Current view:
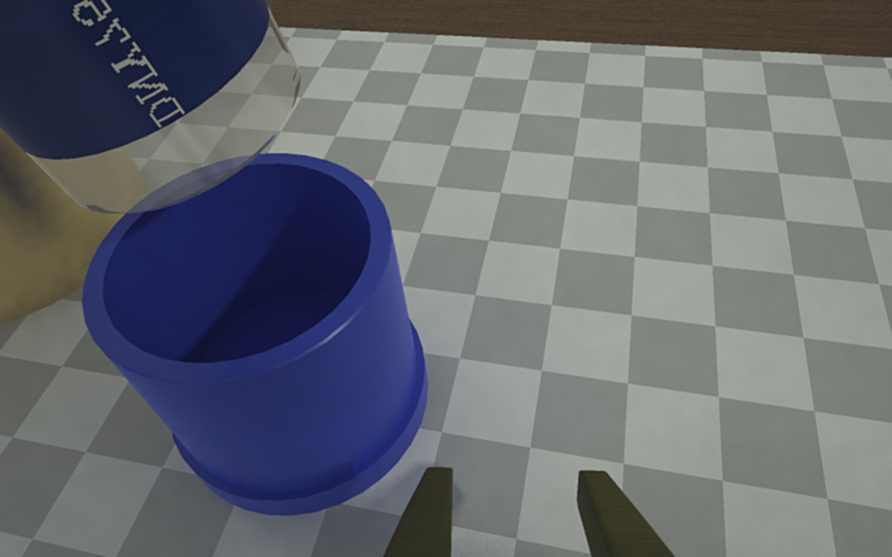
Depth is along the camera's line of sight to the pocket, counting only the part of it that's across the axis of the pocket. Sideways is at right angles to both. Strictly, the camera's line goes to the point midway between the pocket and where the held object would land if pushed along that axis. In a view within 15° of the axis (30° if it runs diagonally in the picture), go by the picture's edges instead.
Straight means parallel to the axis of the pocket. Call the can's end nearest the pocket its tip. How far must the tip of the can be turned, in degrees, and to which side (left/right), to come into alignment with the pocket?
10 degrees, left
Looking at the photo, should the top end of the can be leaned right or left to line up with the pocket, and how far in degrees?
Right, 10°
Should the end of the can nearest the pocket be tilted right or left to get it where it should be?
left
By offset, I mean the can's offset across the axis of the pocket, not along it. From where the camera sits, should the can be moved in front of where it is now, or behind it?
in front
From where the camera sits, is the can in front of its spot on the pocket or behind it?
behind
